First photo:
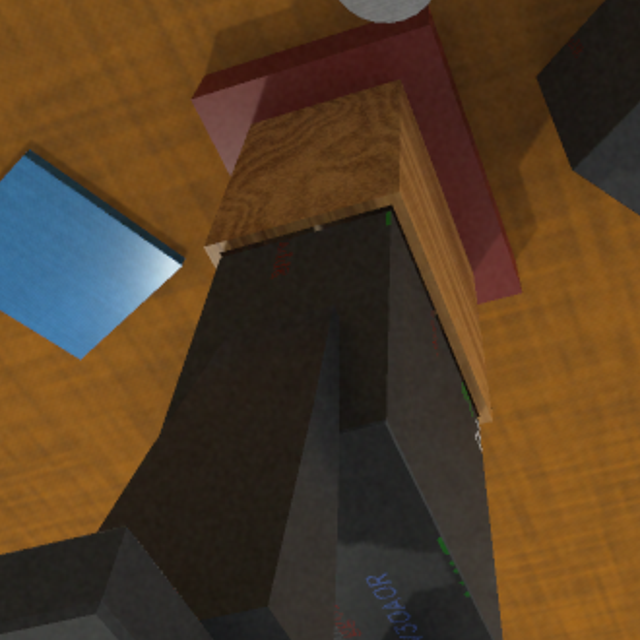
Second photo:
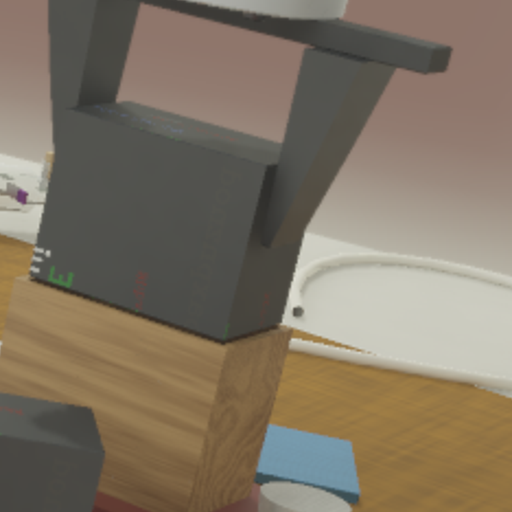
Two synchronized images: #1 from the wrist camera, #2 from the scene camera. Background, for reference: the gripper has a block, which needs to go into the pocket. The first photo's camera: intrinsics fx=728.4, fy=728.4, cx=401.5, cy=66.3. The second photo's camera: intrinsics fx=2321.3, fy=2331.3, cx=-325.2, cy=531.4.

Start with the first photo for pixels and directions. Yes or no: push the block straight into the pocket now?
Yes. It's lined up and straight, so slide it straight in.
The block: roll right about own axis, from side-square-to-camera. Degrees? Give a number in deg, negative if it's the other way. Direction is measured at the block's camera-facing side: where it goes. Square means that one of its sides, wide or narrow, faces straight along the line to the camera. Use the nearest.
-23.2
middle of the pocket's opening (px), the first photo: (357, 339)
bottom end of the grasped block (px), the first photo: (357, 343)
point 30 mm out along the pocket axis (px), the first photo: (347, 484)
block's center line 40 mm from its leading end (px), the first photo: (342, 555)
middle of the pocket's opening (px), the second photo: (153, 303)
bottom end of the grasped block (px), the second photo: (154, 299)
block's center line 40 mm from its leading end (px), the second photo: (191, 144)
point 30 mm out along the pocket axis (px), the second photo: (181, 187)
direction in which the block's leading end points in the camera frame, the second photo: [-0.15, 0.92, 0.36]
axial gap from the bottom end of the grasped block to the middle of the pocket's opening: 0.9 mm
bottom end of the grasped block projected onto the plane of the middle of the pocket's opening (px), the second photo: (153, 303)
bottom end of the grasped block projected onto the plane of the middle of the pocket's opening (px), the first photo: (357, 339)
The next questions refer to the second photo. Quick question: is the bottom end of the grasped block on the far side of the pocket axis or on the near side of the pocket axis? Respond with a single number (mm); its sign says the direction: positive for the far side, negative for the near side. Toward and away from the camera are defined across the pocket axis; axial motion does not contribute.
0.0
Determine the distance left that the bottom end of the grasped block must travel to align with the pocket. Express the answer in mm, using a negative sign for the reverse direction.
0.0
